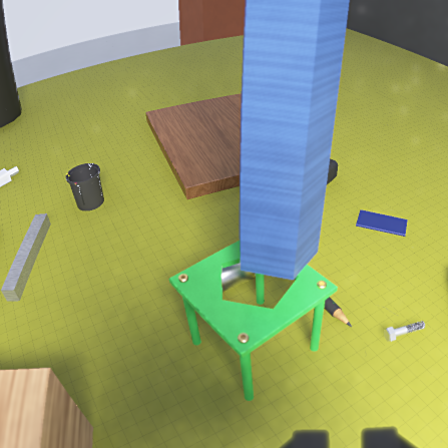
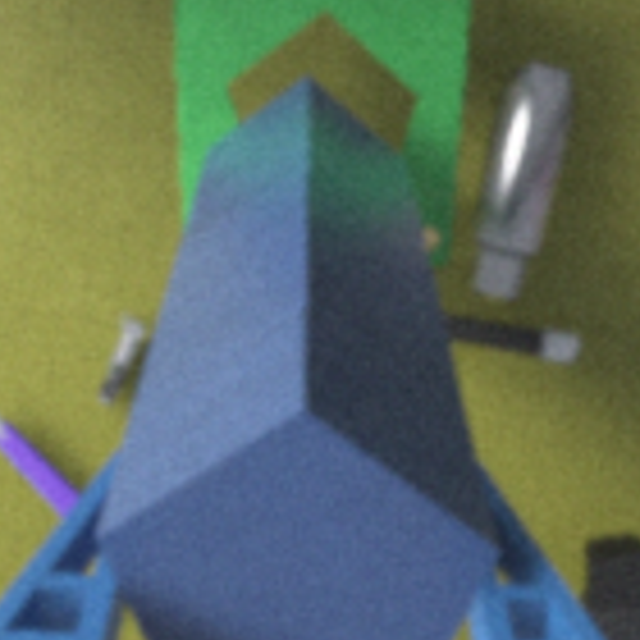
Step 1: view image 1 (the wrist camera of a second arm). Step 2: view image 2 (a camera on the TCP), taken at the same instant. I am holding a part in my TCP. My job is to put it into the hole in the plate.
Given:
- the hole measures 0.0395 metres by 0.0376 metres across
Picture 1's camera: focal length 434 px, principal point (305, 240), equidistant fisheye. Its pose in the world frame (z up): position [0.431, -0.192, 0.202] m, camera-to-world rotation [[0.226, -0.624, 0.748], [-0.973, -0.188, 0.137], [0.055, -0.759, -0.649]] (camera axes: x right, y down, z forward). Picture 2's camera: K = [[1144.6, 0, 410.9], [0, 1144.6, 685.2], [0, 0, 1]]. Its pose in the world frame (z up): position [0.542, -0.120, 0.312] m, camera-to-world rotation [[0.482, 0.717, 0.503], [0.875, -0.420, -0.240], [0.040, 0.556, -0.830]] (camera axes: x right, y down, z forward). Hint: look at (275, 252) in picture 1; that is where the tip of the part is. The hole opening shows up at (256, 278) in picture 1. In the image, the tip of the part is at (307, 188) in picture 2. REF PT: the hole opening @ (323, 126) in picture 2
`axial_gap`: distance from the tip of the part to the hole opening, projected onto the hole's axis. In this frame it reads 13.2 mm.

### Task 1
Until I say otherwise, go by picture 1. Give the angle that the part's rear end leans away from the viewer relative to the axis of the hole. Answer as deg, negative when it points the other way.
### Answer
4.2
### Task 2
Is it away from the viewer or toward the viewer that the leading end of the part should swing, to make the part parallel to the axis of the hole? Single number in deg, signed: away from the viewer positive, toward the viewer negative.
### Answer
4.2
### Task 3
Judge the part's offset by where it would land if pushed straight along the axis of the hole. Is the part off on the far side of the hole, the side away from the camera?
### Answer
Yes
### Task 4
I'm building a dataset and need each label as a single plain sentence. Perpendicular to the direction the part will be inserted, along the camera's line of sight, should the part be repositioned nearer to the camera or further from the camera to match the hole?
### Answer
It should be repositioned nearer to the camera.
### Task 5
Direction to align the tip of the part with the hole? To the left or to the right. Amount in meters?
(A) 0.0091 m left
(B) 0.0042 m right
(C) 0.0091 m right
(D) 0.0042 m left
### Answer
A
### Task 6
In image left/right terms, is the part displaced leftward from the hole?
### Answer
No
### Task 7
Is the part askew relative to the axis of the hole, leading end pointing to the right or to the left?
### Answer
Left
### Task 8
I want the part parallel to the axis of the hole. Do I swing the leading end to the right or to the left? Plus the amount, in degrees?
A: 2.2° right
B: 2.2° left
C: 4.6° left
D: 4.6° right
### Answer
A
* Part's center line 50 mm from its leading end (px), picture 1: (281, 155)
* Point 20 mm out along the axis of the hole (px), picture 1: (255, 248)
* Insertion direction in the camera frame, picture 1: [-0.06, 0.76, 0.65]
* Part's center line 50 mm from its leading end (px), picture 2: (305, 271)
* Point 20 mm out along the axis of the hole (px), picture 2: (320, 142)
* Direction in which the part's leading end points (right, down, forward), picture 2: [-0.07, -0.62, 0.78]
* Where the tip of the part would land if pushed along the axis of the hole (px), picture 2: (309, 175)
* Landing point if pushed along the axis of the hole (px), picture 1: (274, 272)
